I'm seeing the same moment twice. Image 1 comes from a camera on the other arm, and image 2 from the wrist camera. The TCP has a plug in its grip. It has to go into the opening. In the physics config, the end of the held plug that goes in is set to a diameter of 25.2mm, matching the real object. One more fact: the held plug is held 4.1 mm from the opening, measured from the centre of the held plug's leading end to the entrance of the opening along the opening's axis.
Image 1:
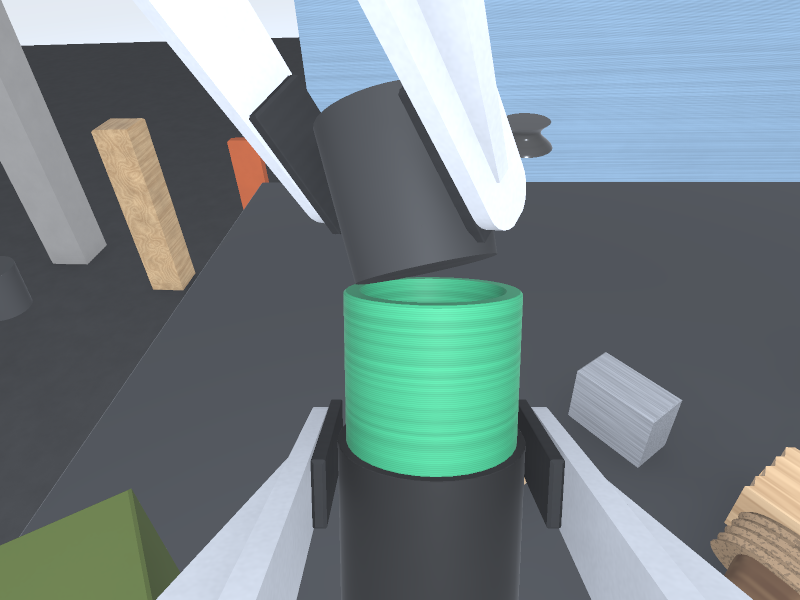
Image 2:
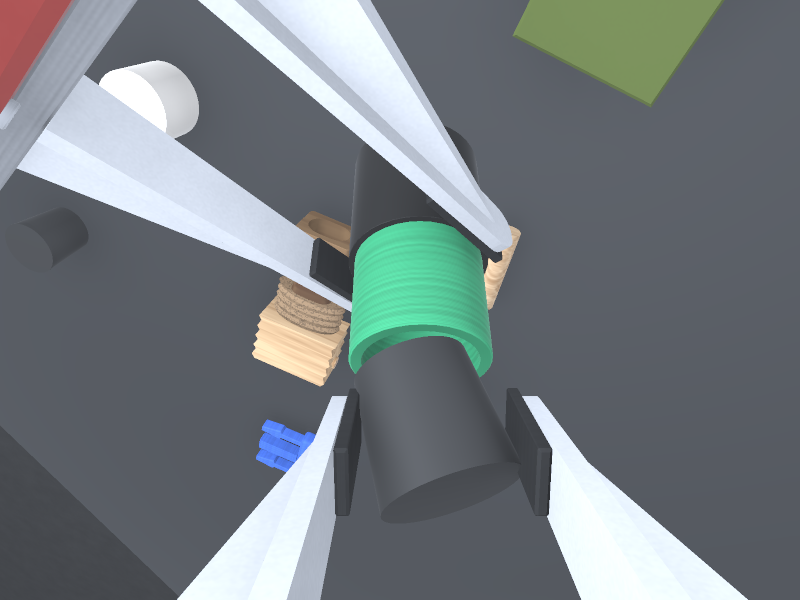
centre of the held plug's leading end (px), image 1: [425, 269]
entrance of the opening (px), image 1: [432, 289]
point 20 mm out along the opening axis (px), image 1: [433, 171]
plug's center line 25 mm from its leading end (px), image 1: [394, 121]
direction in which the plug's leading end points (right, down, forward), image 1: [0.21, 0.98, -0.02]
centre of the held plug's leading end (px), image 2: [410, 369]
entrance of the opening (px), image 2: [420, 363]
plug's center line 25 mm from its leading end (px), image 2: [451, 489]
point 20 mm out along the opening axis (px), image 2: [422, 454]
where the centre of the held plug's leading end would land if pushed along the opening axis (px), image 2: [410, 351]
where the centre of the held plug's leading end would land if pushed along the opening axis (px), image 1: [425, 294]
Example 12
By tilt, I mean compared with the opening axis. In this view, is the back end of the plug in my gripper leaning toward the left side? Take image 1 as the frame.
Yes
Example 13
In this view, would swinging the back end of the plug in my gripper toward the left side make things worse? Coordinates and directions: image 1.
Yes
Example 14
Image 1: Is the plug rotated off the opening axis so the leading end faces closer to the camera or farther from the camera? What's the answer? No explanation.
closer
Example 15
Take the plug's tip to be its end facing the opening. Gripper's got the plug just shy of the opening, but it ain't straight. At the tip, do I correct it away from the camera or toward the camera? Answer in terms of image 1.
Away
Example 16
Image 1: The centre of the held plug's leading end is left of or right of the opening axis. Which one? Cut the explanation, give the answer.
left
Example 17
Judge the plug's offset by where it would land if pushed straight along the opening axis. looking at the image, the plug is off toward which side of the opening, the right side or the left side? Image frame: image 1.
the left side
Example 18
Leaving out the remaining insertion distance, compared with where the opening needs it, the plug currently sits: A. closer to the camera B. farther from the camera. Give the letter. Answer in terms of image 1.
A
